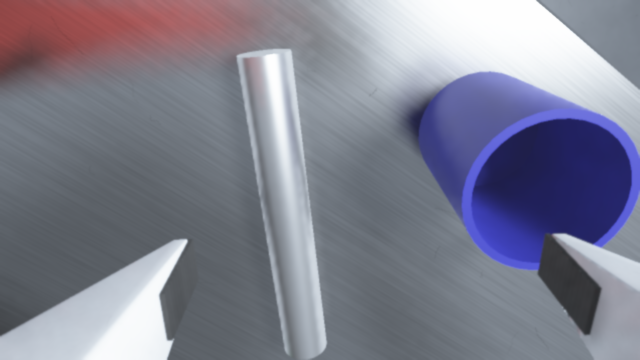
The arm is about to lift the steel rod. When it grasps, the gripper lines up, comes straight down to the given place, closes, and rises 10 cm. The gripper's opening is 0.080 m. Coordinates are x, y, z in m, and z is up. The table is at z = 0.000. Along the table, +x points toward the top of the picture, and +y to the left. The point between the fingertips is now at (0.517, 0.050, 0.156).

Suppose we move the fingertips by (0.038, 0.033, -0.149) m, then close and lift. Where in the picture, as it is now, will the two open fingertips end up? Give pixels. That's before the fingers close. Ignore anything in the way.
(198, 36) and (357, 33)

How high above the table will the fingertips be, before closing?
0.007 m

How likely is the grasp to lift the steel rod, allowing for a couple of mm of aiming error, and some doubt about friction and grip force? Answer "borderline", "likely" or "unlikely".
unlikely

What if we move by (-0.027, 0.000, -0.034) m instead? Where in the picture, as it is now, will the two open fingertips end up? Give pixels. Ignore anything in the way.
(231, 274) and (477, 271)

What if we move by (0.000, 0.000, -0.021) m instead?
(215, 218) and (506, 213)
